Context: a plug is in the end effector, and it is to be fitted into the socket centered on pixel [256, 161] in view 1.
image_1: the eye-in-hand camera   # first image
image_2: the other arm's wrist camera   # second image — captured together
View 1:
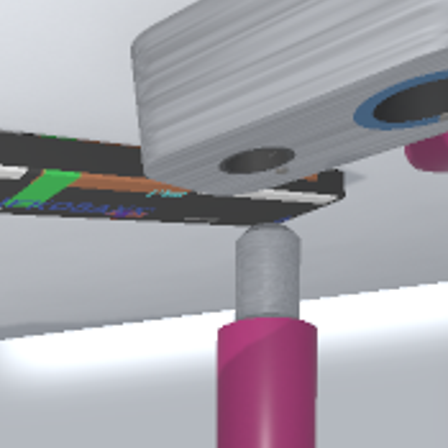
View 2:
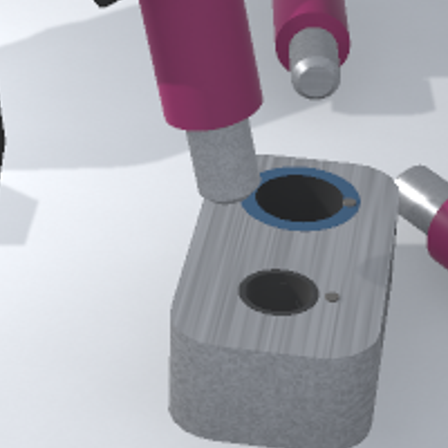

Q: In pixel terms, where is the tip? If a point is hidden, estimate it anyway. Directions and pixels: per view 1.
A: (267, 232)
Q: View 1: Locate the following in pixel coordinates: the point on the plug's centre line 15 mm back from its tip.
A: (266, 339)
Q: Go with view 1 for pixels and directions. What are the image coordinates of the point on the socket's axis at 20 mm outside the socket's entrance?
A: (267, 298)
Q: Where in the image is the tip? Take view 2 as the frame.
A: (231, 193)
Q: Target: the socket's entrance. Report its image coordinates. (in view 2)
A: (278, 292)
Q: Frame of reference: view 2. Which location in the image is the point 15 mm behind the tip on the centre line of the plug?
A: (212, 100)
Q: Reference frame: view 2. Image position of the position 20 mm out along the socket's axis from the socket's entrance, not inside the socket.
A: (285, 172)
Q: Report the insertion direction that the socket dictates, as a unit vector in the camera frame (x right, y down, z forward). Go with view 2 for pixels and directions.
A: [-0.02, 0.86, 0.50]
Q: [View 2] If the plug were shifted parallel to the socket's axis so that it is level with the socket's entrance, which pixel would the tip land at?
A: (228, 264)
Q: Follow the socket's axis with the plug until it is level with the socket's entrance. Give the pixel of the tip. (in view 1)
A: (260, 138)
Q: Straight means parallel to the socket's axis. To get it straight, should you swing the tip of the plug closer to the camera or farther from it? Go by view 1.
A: closer
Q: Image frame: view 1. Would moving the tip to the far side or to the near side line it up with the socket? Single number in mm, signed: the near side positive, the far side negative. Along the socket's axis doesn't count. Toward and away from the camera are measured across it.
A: -10
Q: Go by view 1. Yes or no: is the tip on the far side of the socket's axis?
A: No
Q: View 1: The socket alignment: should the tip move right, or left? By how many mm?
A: Left, 1 mm
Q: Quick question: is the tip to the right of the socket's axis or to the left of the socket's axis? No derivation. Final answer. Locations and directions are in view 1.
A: Right
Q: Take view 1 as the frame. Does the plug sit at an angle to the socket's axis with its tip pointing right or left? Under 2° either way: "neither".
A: Right
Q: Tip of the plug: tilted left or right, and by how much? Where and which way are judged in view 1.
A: Right by 5°
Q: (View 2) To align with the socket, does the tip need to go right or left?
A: Right
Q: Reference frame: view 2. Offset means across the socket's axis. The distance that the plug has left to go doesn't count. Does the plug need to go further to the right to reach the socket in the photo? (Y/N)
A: Y
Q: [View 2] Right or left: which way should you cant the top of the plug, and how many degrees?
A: Right, 12 degrees
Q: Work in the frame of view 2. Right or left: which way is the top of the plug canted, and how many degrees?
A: Left, 12 degrees
